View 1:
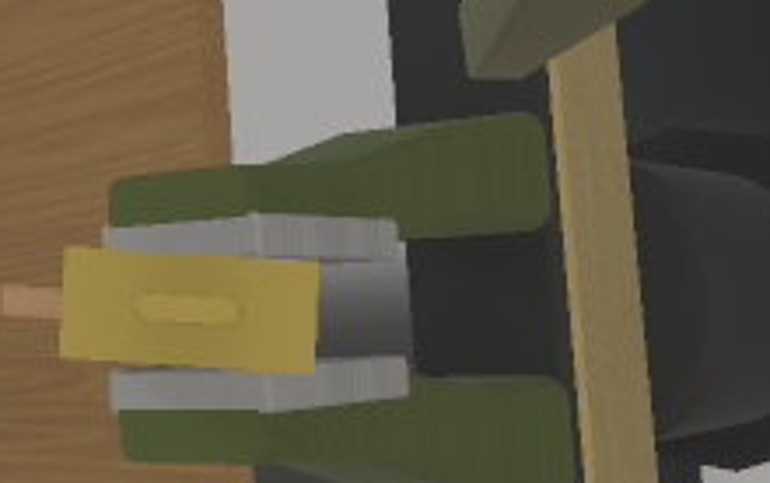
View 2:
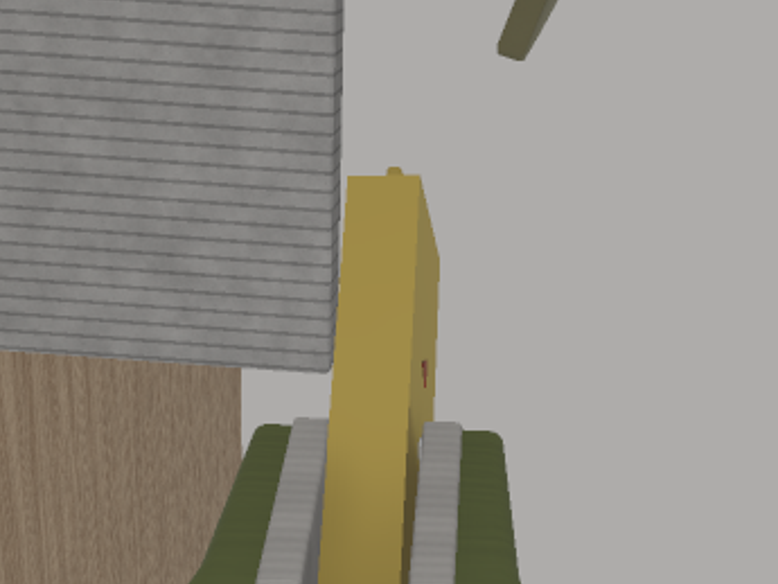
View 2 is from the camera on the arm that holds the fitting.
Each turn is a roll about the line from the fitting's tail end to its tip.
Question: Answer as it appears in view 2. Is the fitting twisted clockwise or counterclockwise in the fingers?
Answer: counterclockwise
